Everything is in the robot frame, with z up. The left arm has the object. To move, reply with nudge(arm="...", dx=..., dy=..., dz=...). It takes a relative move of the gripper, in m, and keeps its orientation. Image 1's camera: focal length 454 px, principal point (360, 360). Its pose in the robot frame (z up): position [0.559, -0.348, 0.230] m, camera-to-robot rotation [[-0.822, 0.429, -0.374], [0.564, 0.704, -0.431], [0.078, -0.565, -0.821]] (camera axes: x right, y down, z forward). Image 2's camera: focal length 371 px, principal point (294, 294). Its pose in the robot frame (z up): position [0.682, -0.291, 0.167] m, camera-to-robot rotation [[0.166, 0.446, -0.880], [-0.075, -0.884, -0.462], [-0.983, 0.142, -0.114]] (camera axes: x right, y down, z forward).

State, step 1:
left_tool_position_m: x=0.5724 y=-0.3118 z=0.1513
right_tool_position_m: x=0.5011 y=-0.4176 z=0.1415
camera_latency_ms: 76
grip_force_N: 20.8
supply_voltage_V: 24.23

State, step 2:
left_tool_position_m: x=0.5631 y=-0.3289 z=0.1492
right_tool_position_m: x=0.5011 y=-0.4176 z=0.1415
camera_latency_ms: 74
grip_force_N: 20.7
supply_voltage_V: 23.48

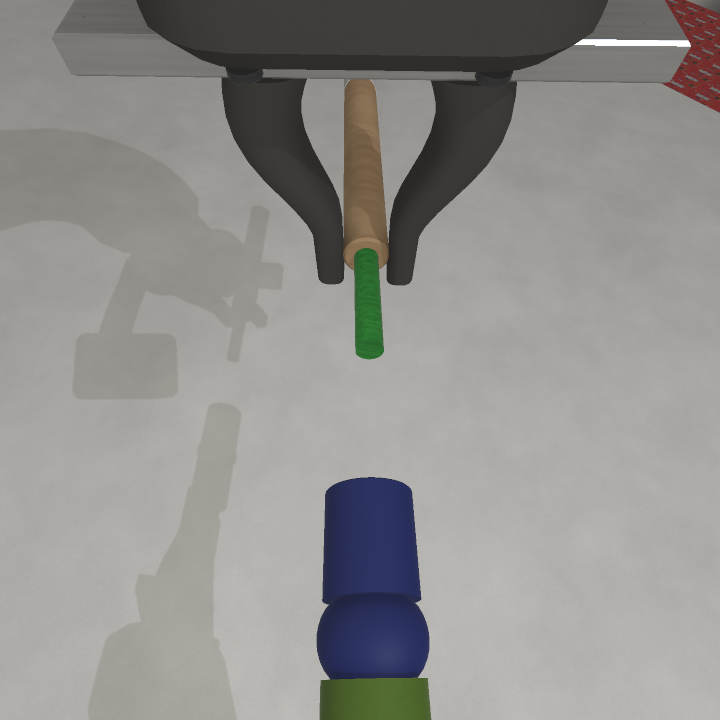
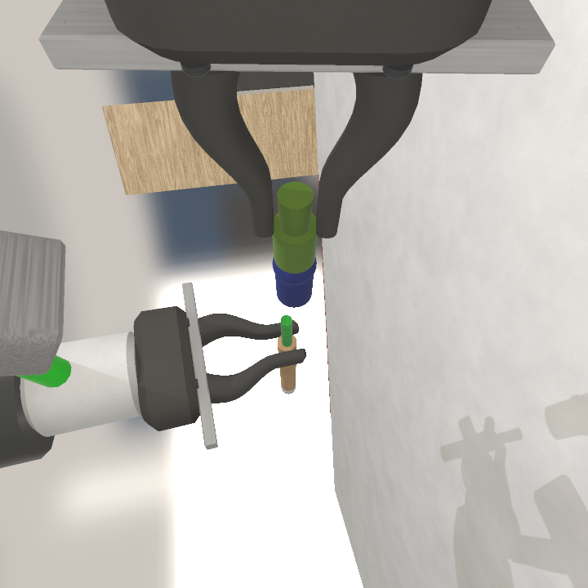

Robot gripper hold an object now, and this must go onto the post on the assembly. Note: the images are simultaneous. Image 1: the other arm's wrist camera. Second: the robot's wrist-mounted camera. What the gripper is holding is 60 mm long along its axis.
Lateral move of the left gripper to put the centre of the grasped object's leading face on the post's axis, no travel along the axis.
nudge(arm="left", dx=-0.0006, dy=0.0003, dz=0.0038)

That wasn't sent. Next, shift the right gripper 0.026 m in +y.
nudge(arm="right", dx=0.0000, dy=0.0260, dz=0.0000)

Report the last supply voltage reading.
23.48 V

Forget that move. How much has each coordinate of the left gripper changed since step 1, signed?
x=-0.0093 y=-0.0171 z=-0.0021
